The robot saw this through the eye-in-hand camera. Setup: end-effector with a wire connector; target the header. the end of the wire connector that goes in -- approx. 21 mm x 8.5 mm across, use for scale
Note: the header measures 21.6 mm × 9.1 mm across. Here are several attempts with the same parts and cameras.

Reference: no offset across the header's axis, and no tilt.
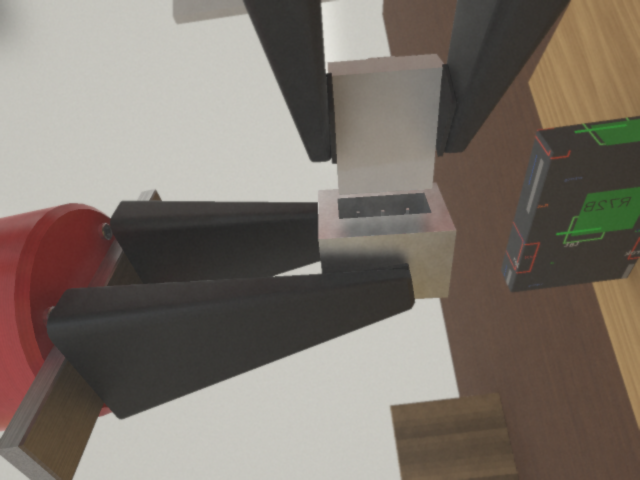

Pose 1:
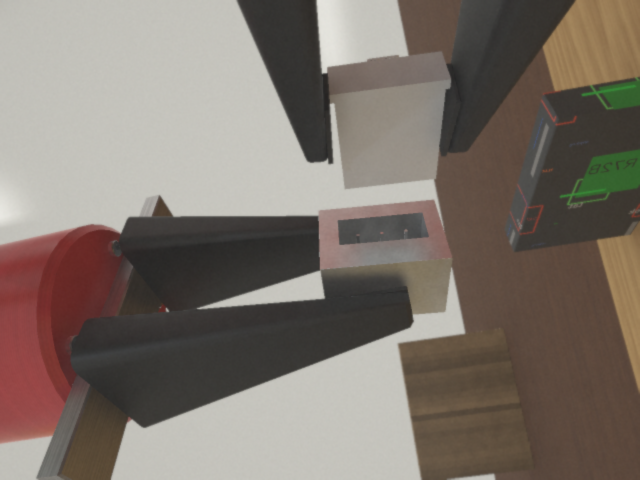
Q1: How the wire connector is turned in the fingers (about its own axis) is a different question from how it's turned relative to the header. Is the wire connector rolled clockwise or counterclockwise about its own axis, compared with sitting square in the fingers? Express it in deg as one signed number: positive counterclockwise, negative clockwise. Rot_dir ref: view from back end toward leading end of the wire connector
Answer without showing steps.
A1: 1
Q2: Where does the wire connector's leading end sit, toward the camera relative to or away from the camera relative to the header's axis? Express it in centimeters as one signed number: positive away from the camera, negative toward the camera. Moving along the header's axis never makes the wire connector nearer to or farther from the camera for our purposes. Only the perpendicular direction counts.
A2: 0.58
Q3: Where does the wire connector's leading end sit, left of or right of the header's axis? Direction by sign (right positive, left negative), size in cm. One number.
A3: 0.16
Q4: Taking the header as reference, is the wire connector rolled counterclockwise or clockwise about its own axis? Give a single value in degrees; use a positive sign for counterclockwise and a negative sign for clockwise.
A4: 0
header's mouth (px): (381, 228)

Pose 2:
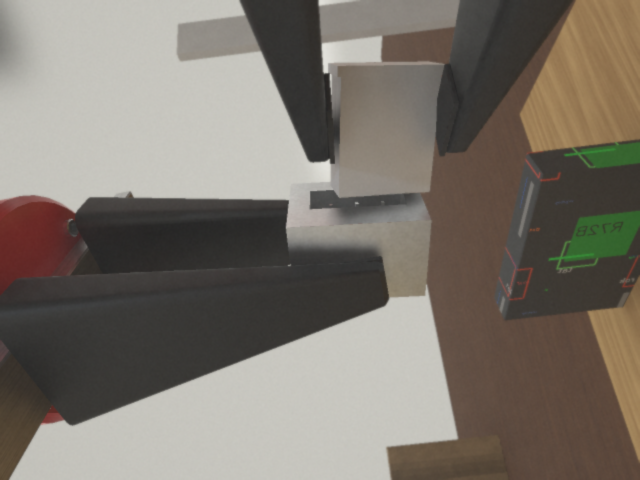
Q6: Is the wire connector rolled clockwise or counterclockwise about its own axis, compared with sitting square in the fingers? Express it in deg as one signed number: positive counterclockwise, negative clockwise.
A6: 12
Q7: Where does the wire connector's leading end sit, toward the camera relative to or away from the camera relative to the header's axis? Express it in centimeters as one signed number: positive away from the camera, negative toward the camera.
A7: 0.09
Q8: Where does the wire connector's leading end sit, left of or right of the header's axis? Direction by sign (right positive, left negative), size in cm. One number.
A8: 0.51
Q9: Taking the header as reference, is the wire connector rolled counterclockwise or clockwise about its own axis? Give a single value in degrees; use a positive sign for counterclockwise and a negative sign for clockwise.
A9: 11
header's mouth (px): (356, 197)

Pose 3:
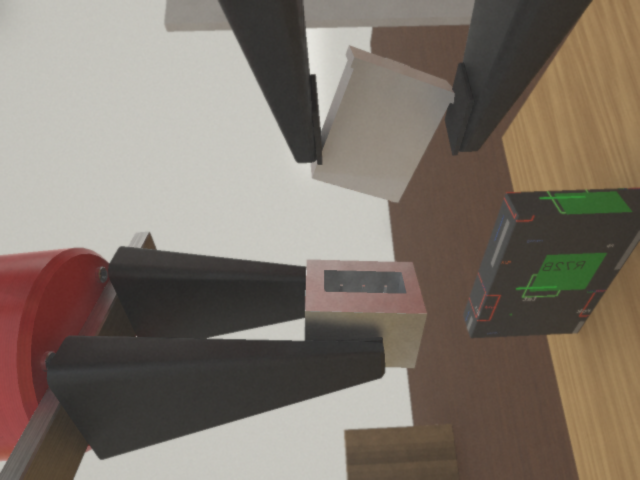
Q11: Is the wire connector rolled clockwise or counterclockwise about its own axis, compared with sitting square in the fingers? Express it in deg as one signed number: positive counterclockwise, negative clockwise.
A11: 3
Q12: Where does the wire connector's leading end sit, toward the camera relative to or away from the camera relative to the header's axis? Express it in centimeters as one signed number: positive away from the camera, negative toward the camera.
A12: -0.09
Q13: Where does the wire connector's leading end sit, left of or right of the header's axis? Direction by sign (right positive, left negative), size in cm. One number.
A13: -0.53
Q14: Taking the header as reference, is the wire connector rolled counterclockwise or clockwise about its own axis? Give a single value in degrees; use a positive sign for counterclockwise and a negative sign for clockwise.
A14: 3
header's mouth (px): (364, 281)

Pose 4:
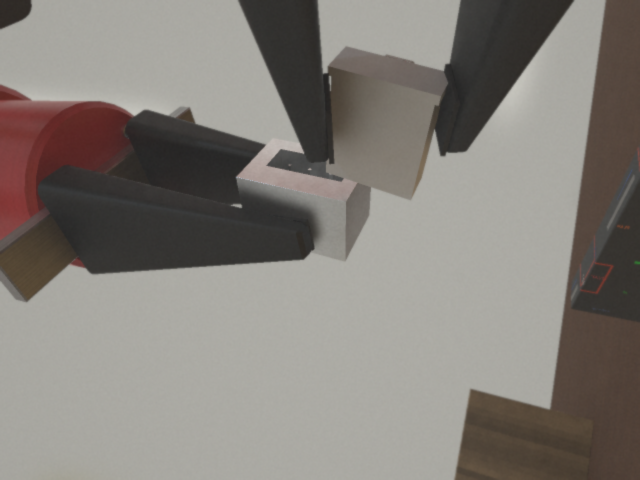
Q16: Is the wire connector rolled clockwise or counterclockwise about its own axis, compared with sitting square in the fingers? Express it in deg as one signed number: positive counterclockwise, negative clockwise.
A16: -26
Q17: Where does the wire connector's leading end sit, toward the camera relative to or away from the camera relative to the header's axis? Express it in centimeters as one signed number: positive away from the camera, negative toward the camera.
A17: -1.36
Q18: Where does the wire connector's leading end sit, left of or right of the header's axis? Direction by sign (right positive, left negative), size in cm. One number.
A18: 1.60
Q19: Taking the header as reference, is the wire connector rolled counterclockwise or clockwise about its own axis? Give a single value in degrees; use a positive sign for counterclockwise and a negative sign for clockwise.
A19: -3
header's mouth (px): (309, 164)

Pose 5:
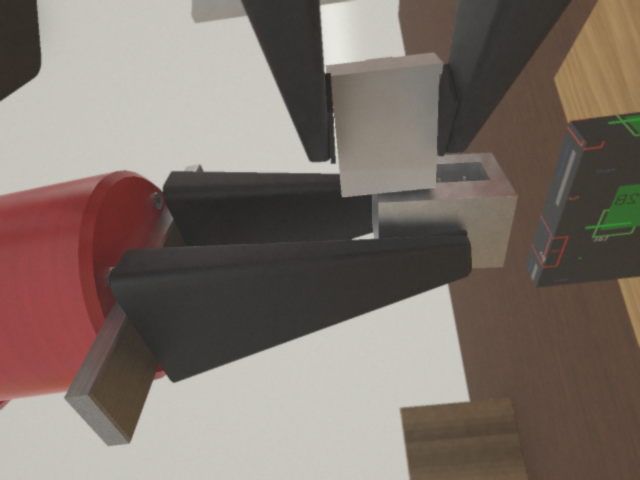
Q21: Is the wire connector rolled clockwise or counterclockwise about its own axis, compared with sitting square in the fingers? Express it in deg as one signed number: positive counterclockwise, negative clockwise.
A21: 0
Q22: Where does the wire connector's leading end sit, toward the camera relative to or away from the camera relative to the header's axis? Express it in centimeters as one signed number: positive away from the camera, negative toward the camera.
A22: -0.75
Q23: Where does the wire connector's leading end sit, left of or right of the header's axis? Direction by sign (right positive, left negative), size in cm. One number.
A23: -1.22
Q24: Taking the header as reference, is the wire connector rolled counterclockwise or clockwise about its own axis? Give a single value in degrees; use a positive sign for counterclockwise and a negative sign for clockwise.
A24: 2
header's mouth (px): (439, 173)

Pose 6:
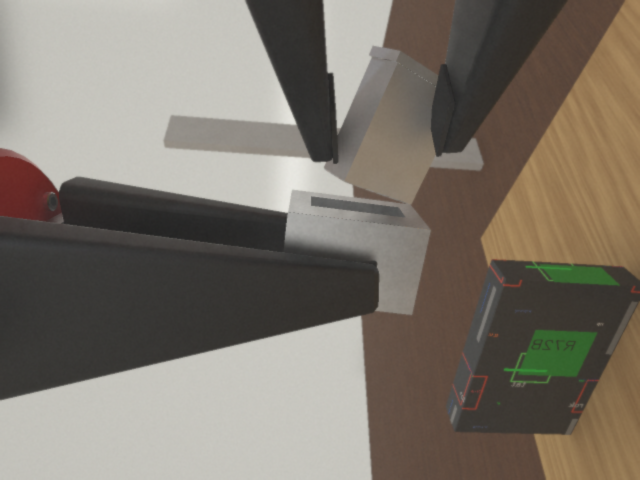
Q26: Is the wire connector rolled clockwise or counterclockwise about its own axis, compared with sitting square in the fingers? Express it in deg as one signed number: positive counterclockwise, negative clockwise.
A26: 34
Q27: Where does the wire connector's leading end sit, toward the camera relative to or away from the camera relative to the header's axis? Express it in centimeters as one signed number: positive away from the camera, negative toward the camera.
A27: -0.23
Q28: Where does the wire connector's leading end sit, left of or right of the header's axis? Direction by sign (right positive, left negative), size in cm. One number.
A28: 0.18
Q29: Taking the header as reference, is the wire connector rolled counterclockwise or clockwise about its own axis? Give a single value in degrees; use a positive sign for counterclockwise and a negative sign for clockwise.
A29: 31
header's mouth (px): (356, 206)

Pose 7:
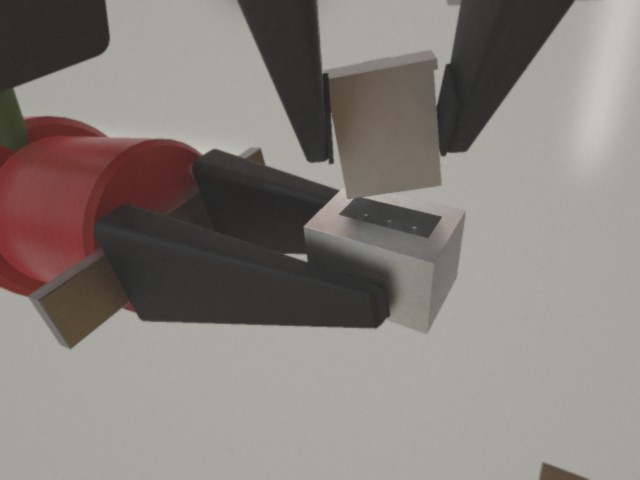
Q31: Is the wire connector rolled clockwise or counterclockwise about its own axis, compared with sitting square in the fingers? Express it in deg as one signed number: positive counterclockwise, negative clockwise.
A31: -4
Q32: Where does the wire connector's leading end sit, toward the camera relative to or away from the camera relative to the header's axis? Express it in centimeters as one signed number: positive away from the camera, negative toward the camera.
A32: 0.59
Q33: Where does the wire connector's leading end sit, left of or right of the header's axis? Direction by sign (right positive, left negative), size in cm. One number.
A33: 0.05
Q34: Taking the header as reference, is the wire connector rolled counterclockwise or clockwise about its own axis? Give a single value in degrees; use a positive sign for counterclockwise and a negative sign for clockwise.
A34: 27
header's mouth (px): (389, 215)
